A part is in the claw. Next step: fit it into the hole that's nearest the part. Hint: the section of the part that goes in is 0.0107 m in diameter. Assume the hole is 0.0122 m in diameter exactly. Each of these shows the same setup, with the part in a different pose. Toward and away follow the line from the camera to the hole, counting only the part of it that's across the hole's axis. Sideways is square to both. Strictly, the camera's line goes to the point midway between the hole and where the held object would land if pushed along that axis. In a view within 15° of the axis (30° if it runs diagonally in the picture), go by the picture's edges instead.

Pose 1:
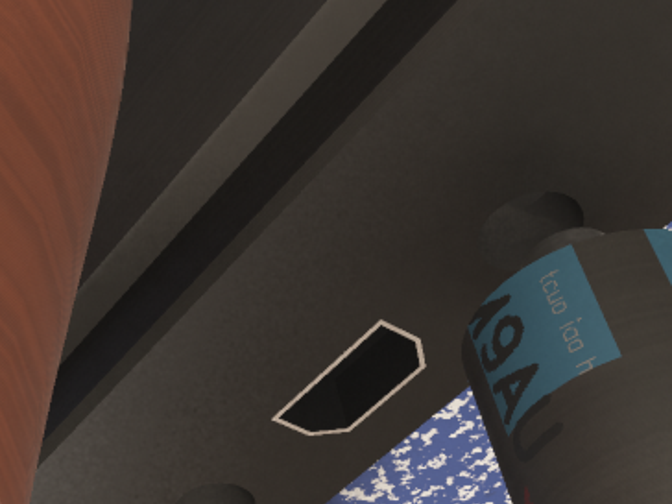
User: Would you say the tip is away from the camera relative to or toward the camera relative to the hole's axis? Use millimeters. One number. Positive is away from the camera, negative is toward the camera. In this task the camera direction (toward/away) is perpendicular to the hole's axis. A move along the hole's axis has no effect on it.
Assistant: 3.7
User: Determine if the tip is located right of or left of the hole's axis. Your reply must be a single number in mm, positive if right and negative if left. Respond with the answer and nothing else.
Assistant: 2.3
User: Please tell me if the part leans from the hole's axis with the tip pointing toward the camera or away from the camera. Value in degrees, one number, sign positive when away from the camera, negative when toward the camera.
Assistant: -4.3

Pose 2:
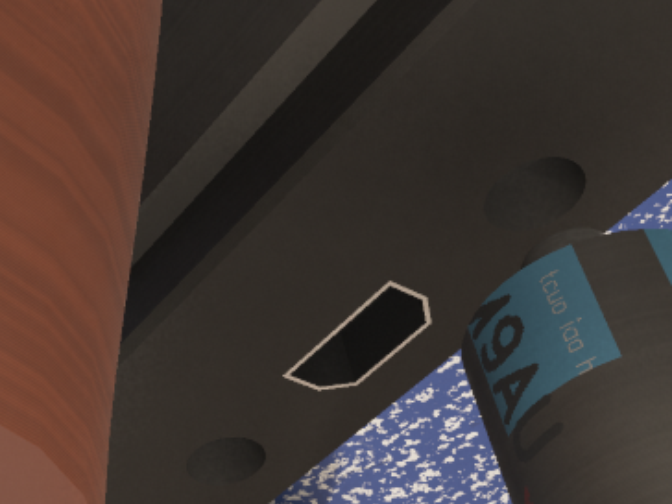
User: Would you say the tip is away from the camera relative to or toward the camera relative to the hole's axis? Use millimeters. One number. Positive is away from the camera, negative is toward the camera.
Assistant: -0.2
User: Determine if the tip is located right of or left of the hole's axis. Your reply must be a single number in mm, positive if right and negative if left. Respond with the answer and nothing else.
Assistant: 0.2
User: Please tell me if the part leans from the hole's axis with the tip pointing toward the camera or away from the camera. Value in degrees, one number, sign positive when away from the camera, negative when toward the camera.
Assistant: -0.1

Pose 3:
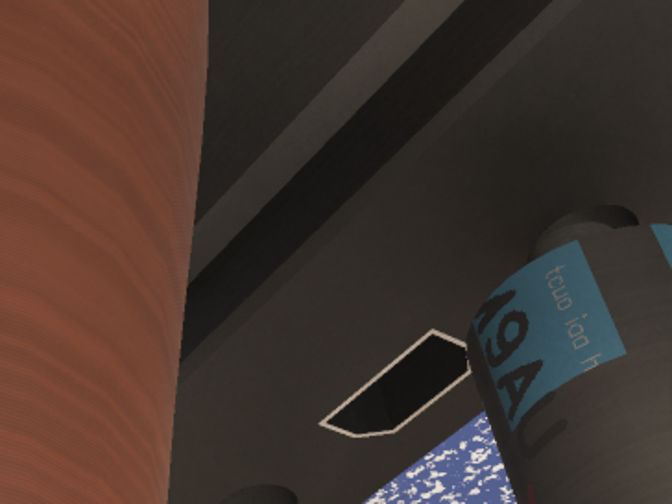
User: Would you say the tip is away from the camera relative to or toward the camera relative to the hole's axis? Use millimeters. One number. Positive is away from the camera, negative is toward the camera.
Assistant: -1.4
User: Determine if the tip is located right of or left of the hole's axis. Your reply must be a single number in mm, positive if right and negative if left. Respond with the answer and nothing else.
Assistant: -1.9
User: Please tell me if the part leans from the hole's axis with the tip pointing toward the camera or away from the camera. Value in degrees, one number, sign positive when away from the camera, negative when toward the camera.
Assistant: -0.7
